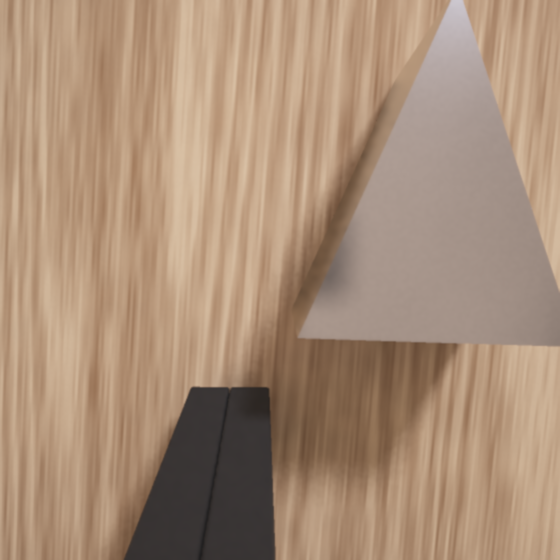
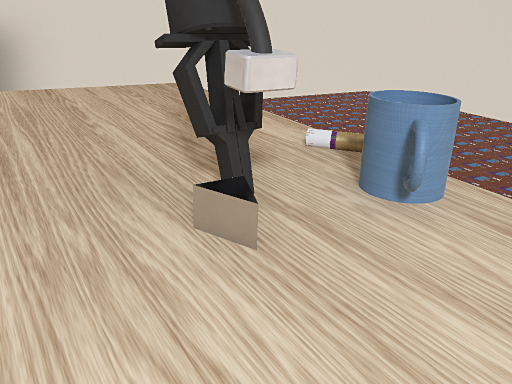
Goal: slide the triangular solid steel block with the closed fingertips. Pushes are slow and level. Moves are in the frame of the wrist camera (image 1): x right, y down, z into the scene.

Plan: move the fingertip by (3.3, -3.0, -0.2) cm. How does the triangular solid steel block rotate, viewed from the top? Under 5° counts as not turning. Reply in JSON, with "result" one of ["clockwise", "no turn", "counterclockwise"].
{"result": "no turn"}

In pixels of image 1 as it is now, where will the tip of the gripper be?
(387, 287)

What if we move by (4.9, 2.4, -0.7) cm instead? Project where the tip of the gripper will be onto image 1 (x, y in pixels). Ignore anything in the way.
(472, 559)

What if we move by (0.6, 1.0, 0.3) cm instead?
(260, 467)
